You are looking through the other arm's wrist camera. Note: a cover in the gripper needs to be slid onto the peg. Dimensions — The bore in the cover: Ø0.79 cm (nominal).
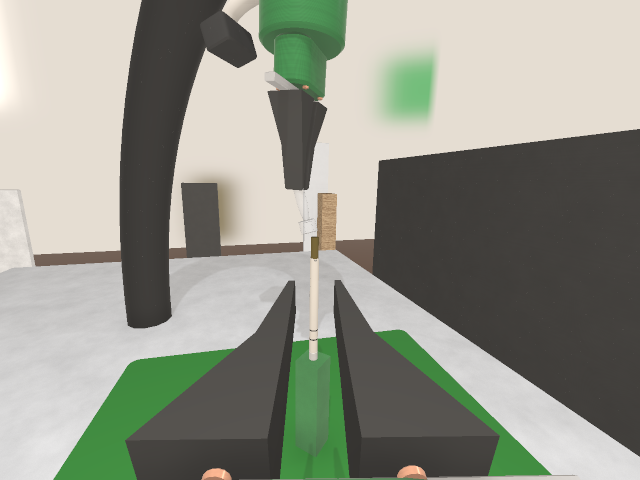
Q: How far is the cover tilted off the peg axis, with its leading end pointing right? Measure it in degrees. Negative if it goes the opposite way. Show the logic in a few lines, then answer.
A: Leading end at (309, 232)
30 mm back along its center line: (301, 201)
If it were straight, that would be at (310, 200)
The difference has a component of 8.5 px left
At about 1.08 px/mm, that's 8.5 / 1.08 = 7.9 mm
Its upper end leans asin(7.9 / 30) = 15° that way, so its leading end points right
=> +15

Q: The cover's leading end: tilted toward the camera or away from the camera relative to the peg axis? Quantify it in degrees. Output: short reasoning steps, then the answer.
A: If it were straight, the cover would be seen about 80° from end-on
It's seen about 92° from end-on
Its upper end leans 92 - 80 = 12° away from the camera, so its leading end points toward the camera
=> 12 deg toward

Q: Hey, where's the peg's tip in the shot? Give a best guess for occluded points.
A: (314, 237)

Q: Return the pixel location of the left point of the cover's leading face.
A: (301, 234)

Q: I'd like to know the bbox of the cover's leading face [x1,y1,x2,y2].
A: [301, 230, 317, 234]

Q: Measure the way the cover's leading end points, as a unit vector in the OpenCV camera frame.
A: [0.25, 0.97, 0.00]

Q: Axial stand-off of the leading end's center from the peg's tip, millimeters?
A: 3.8 mm

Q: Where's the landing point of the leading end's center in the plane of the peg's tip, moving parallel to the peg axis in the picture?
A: (309, 236)
